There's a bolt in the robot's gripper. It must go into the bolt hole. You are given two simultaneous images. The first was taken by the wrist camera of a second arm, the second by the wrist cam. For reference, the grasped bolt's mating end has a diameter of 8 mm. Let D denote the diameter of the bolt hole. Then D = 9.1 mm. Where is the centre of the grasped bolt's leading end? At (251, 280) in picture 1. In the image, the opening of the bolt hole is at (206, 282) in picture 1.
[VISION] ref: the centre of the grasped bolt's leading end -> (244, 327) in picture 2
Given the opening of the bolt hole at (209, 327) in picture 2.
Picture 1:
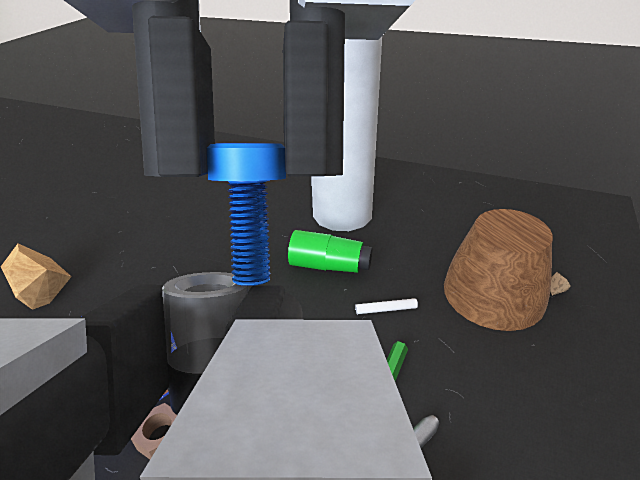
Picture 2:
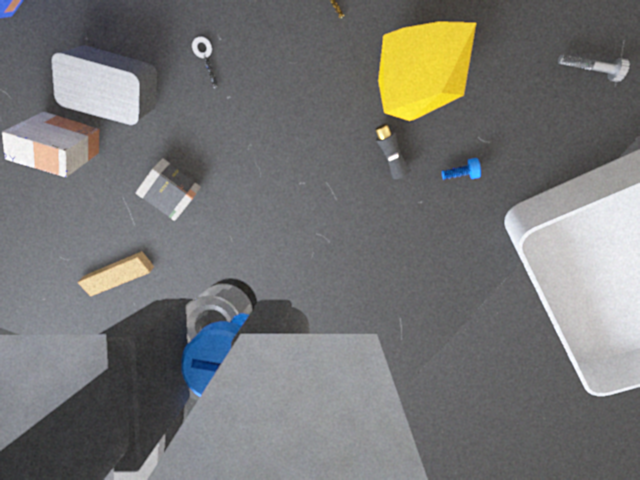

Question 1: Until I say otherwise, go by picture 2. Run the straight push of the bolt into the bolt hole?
Not yet. Shift the bolt 9.2 mm left. Then slide it straight in.
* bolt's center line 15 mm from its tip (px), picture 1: (248, 208)
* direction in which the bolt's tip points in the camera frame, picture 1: [0.01, 0.98, 0.20]
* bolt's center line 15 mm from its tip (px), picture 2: (231, 346)
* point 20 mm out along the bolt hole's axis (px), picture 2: (185, 354)
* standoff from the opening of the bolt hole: 0.2 mm
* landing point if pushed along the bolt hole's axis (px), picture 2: (244, 327)
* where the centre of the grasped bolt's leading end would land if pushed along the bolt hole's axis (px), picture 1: (251, 281)
